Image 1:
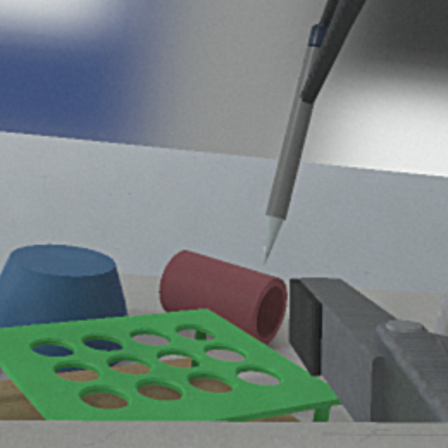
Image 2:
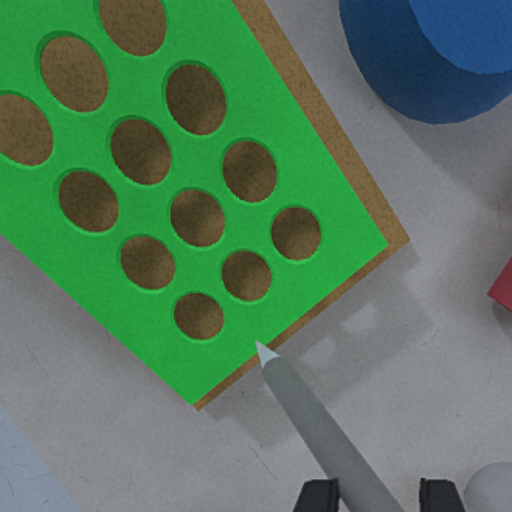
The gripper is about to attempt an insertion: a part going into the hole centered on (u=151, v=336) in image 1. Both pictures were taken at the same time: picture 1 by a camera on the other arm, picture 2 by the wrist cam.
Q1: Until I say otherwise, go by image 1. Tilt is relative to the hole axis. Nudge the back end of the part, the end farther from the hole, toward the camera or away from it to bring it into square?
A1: Toward the camera
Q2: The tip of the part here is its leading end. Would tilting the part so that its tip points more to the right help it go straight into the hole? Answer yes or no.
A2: yes
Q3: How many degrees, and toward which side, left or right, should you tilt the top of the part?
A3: 7 degrees, left
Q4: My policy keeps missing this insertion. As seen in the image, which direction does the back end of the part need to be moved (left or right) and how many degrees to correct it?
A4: Left, 7 degrees
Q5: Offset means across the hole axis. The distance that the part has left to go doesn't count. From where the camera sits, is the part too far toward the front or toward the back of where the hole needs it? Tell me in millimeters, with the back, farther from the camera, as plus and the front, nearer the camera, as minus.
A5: -2.4 mm
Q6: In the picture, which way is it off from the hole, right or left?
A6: right
